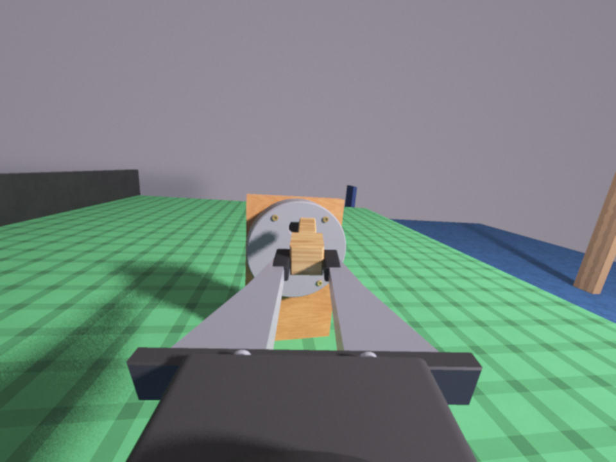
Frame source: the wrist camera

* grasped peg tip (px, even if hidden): (307, 222)
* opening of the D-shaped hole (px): (297, 227)
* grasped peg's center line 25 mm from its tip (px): (307, 233)
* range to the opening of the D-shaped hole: 22.2 cm
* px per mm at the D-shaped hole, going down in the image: 1.1
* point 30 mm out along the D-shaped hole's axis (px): (304, 236)
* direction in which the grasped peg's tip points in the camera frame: [0.00, -0.36, 0.93]
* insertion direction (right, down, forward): [-0.23, -0.26, 0.94]
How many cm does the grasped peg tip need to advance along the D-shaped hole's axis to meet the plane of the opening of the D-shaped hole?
Unclear at this size: roughly 0.90 to 3.20 cm. A closer look would settle it.
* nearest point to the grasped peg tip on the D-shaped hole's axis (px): (302, 235)
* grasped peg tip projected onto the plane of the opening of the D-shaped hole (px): (301, 215)
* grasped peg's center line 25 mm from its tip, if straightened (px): (315, 230)
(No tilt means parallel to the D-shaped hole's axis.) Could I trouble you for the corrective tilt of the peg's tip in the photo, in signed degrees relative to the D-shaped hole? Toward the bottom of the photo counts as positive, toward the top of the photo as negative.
+6°
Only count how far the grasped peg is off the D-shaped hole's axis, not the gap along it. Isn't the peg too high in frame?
Yes
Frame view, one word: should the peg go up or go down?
down
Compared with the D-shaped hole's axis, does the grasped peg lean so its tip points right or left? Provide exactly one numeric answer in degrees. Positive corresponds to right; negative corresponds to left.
+13
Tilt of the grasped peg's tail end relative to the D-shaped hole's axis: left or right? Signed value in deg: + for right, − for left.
-13
